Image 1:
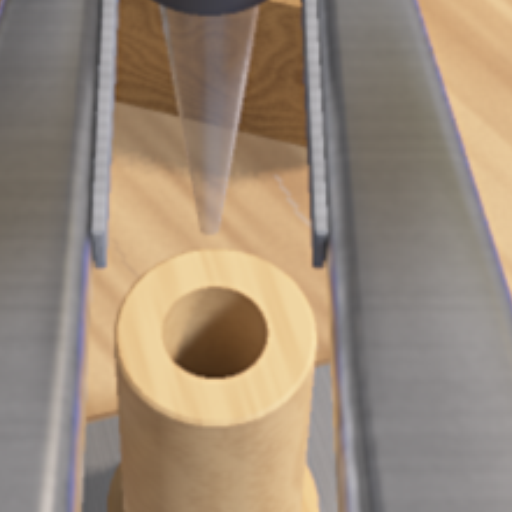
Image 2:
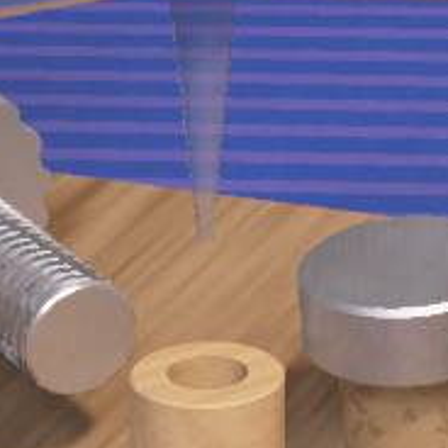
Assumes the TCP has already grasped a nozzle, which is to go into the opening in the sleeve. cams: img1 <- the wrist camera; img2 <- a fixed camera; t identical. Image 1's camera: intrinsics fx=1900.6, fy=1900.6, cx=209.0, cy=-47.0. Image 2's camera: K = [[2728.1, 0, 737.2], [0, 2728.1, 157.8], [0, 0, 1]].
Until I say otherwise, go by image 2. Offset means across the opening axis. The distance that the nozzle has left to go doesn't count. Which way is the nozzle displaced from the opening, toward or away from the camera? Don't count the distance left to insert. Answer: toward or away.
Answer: away
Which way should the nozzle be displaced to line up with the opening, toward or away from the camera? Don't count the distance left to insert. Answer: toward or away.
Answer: toward
